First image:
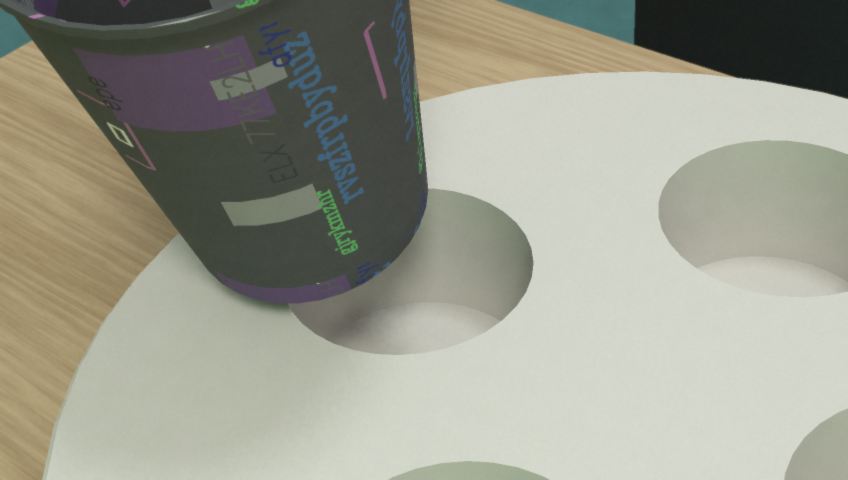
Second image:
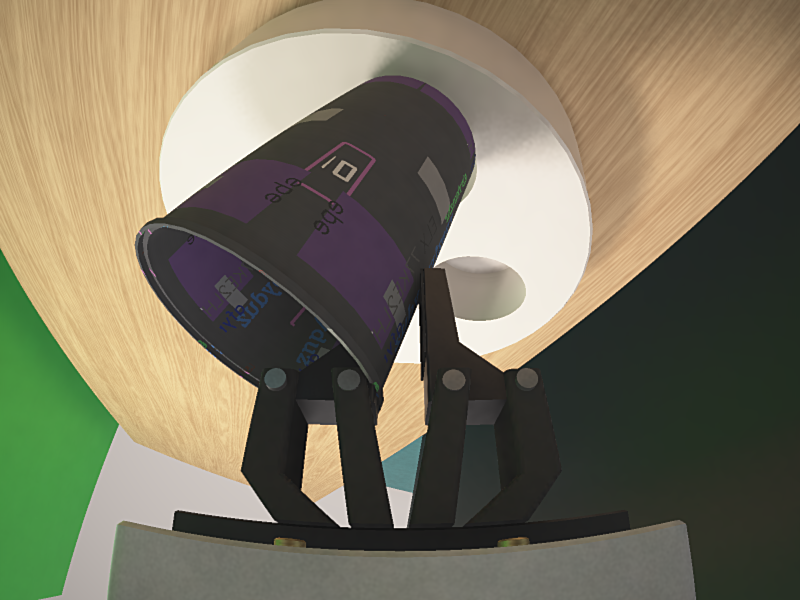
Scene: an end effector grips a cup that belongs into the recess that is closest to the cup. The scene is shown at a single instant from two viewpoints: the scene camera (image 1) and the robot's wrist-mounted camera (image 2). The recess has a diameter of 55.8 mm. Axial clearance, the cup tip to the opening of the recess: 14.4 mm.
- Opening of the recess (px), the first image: (407, 265)
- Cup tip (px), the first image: (308, 200)
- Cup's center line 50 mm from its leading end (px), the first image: (246, 42)
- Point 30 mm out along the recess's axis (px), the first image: (394, 156)
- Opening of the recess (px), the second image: (410, 167)
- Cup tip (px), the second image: (405, 142)
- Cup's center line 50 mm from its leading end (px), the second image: (332, 228)
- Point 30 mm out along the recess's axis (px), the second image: (397, 214)
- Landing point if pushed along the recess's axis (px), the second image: (411, 122)
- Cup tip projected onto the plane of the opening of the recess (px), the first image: (316, 250)
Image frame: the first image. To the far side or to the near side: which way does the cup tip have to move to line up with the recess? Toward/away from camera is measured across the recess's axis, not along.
Near side
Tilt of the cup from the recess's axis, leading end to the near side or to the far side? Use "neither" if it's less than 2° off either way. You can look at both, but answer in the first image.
Far side
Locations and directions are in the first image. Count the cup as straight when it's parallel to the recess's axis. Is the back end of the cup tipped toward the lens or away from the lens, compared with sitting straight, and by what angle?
Toward the lens, 14.0°
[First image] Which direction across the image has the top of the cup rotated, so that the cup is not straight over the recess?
Left
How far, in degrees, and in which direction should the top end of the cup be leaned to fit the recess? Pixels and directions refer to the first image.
6.9° to the right
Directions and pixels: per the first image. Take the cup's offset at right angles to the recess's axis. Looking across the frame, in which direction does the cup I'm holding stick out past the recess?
To the left.
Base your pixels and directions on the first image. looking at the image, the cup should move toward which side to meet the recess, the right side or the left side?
the right side
